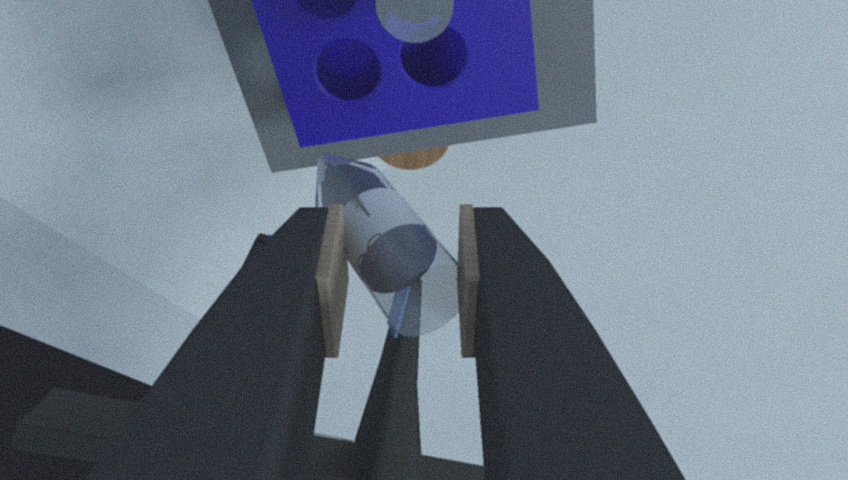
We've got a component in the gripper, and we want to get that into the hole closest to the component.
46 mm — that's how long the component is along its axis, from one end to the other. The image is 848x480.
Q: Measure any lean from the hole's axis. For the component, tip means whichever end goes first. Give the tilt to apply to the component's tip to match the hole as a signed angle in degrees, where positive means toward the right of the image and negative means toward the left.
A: +28°

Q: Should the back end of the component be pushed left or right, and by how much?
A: Left, 28°

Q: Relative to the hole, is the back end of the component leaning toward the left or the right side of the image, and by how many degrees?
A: Toward the right side, 28 degrees

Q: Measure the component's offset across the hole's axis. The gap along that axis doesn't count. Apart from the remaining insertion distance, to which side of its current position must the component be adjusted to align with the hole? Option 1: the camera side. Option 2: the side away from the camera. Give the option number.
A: 1
